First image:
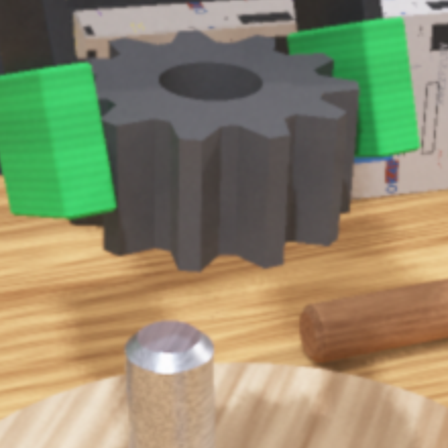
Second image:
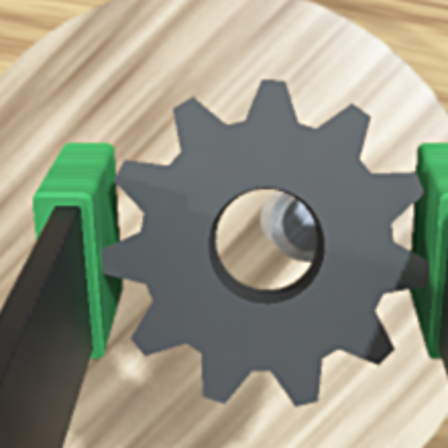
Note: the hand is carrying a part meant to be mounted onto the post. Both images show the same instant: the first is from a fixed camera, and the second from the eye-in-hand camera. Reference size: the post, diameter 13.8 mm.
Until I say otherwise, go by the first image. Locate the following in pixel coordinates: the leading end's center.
(208,205)
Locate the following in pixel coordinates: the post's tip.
(169,336)
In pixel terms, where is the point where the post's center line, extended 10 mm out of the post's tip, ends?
(167,280)
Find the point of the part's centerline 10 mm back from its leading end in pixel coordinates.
(209,143)
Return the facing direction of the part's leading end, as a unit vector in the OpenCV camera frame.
[-0.06, 0.83, 0.56]
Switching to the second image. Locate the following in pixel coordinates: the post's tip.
(311,222)
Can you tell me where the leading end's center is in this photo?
(266,239)
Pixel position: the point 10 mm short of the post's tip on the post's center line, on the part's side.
(316,223)
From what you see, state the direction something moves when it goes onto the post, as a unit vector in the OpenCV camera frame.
[-0.03, 0.09, 1.00]
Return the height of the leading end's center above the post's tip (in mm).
20
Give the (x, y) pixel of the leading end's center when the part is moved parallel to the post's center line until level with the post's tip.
(262,235)
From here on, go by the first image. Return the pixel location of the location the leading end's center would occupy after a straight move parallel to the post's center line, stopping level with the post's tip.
(209,317)
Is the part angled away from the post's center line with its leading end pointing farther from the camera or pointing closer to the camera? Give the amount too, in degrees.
1.4 deg closer
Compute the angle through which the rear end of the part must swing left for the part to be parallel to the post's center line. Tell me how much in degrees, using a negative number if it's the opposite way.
1.5
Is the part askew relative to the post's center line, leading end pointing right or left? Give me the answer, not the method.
left
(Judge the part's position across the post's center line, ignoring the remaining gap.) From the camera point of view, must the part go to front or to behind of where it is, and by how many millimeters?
To front, 6 mm
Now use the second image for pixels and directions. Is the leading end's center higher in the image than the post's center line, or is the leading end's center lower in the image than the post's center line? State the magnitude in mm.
2 mm lower
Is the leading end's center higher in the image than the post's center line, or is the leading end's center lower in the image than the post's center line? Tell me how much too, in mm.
2 mm lower
